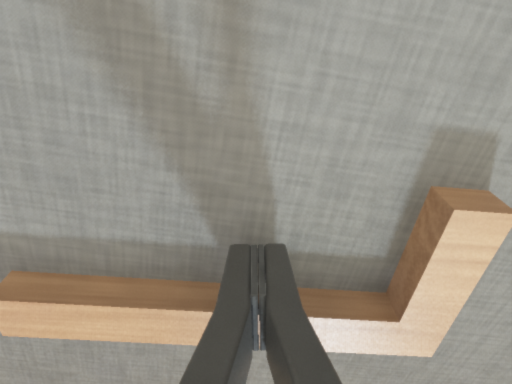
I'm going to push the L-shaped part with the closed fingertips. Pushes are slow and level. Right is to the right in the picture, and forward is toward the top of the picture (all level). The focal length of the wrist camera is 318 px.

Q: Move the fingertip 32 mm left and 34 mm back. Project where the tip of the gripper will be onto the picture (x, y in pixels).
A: (163, 347)

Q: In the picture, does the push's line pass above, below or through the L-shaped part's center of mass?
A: Above it

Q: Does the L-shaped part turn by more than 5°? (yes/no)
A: yes
